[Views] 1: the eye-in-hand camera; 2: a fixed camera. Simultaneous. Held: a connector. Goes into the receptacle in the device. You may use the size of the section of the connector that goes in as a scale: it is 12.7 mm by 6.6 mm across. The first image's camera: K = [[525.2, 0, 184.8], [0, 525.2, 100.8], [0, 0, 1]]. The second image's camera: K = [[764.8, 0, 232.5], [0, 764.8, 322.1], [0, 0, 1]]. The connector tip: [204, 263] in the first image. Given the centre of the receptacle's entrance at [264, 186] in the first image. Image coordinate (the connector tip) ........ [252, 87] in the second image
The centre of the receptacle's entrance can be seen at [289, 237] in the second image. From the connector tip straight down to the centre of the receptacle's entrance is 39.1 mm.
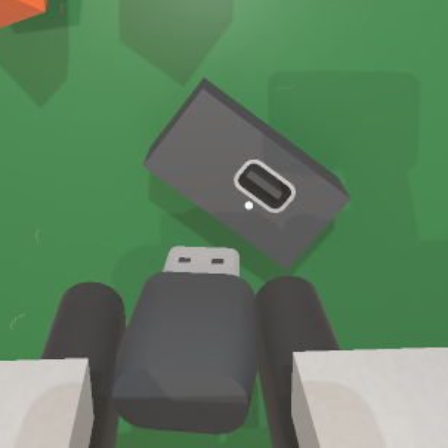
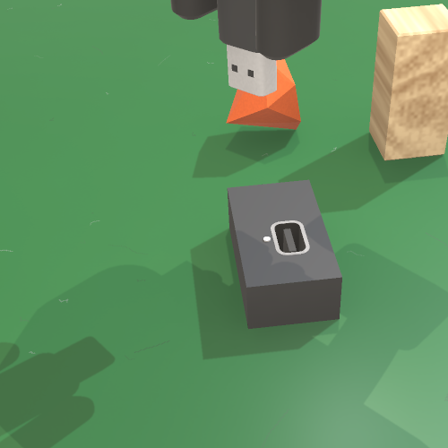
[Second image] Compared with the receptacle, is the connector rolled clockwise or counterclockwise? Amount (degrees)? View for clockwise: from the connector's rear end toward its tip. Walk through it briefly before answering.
Across its tip, its midline runs from [243, 91] to [261, 83]
Matched to the receptacle, that would run from [239, 88] to [265, 86]
So it's rolled about 38° counterclockwise
Final answer: 38 degrees counterclockwise
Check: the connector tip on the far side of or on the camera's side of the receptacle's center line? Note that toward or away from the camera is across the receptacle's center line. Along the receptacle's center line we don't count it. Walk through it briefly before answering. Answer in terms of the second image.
The second image: tip at [252, 87], receptacle at [289, 237]
The first image: tip at [204, 263], receptacle at [264, 186]
Let g be the gap along the axis, d the offset away from the second image's camera, and s the offset to the right in the second image
s ≈ -9.5 mm
In the second image it looks 37.7 mm out along the axis: 0.8 g + 0.6 d + 0.02 s = 37.7
In the first image it looks 11.1 mm out along the axis: 0.39 g - 0.79 d - 0.47 s = 11.1
Solving: g = 39.2 mm, d = 10.9 mm
Final answer: Far side
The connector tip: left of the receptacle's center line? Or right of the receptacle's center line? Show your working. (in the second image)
Tip at [252, 87], receptacle at [289, 237]
Gap along the axis ≈ 39.1 mm
Pushed straight in, it lands at [255, 214]
Its miss has a component of 33.8 px left
Scale that way ≈ 3.54 px/mm
Offset = 33.8 / 3.54 = 9.5 mm
Final answer: Left
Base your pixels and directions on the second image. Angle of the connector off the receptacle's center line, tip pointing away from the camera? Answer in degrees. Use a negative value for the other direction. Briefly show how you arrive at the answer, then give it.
If it were straight, the connector would be seen about 64° from end-on
It's seen about 68° from end-on
Its rear end leans 68 - 64 = 4° away from the camera, so its tip points towards the camera
Final answer: -4
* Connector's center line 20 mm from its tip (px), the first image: [192, 330]
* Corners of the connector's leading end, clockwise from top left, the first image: [168, 245], [239, 247], [239, 281], [169, 278]
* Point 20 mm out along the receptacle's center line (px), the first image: [273, 222]
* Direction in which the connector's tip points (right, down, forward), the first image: [0.12, -0.18, 0.98]
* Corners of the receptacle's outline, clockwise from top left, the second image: [273, 224], [298, 222], [307, 250], [280, 253]
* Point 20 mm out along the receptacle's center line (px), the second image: [290, 175]
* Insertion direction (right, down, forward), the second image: [0.04, 0.73, 0.69]
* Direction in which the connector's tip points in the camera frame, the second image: [0.05, 0.78, 0.62]
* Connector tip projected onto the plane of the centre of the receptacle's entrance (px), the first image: [207, 181]
